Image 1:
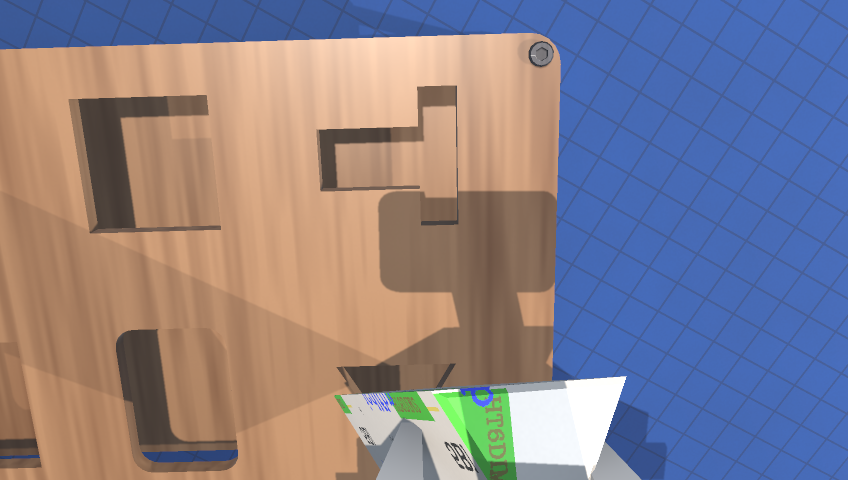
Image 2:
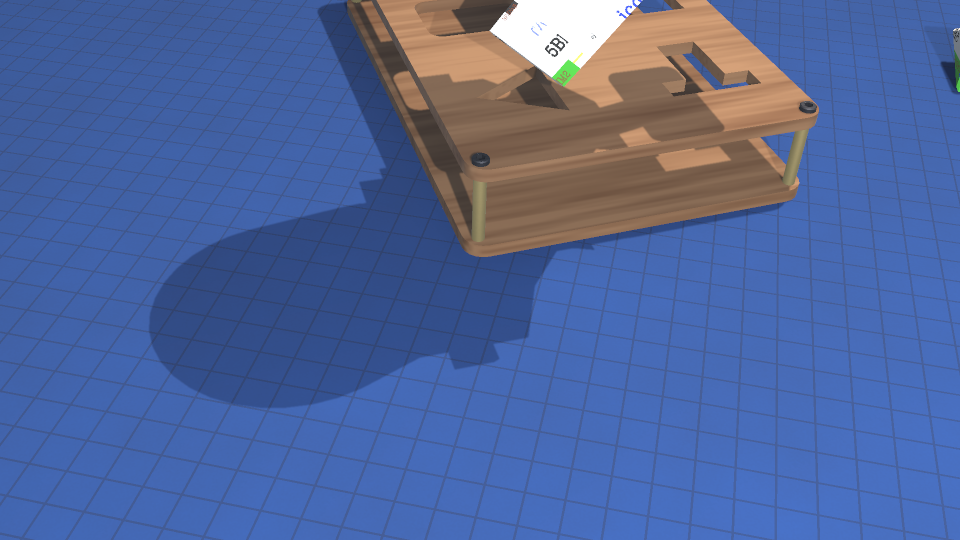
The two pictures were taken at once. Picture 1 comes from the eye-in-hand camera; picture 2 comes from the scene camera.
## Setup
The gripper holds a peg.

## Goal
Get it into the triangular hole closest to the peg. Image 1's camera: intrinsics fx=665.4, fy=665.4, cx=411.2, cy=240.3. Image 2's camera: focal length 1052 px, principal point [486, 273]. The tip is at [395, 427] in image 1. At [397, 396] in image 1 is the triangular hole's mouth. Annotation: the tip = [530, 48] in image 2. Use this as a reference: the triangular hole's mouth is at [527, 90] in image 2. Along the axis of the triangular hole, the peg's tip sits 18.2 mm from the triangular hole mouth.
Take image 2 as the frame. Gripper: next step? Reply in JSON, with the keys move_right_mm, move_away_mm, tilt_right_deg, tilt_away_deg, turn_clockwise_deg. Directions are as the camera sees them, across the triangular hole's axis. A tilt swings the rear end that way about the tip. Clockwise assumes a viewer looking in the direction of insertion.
{"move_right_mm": -0.2, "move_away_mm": -0.1, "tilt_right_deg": -32, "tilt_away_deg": 7, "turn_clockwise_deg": -2}
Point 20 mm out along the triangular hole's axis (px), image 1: [395, 431]
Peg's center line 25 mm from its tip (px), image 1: [422, 431]
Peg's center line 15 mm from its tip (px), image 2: [554, 20]
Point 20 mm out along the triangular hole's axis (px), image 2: [530, 44]
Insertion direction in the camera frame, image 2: [-0.03, 0.76, 0.65]
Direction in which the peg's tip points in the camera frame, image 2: [-0.55, 0.54, 0.64]
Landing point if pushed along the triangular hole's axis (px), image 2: [528, 90]
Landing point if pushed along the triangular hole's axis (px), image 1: [397, 395]
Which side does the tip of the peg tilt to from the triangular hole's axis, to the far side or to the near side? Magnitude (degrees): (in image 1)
Far side, 29 degrees
